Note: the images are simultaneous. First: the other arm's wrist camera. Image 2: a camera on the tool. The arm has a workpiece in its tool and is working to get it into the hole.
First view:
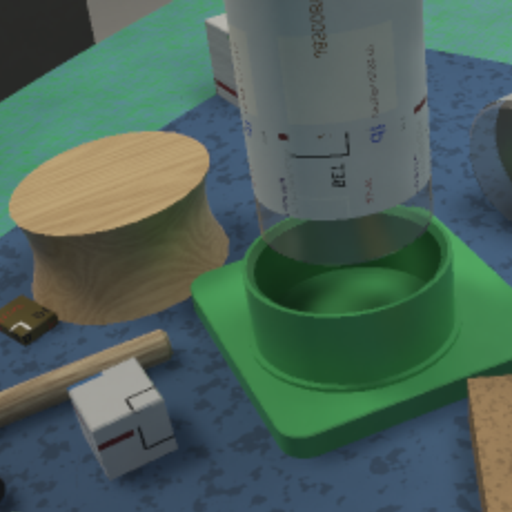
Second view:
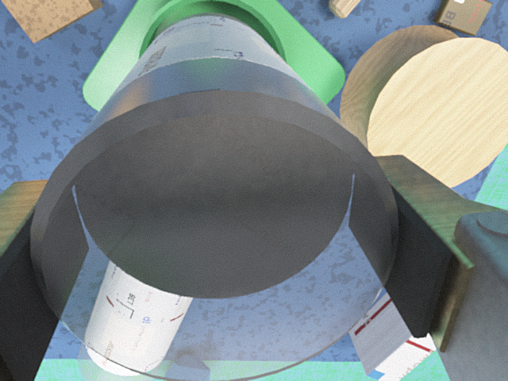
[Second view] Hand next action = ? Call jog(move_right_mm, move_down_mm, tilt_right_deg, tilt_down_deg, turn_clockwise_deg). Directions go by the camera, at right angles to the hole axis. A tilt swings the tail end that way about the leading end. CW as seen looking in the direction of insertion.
jog(1.4, 0.0, 0, 0, 0)

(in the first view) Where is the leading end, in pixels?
(346,221)

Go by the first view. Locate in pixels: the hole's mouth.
(346,254)

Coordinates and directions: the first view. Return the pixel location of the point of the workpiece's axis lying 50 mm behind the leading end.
(330,65)

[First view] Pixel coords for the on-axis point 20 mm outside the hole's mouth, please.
(339,197)

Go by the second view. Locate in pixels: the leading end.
(211,85)

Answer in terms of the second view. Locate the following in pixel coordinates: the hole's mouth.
(214,77)

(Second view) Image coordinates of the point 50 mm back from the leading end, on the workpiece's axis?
(214,131)

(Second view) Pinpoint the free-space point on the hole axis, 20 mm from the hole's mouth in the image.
(215,90)

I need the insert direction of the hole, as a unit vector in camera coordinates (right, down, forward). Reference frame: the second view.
[-0.12, -0.49, 0.86]

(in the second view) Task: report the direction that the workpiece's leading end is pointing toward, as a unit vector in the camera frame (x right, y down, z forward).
[-0.12, -0.49, 0.86]

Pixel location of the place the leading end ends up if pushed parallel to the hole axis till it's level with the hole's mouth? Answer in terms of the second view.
(210,77)

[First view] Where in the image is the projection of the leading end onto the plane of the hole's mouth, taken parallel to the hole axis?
(350,255)

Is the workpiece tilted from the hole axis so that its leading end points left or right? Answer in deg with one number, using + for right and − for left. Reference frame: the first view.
0

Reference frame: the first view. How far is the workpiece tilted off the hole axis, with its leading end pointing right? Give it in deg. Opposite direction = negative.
0
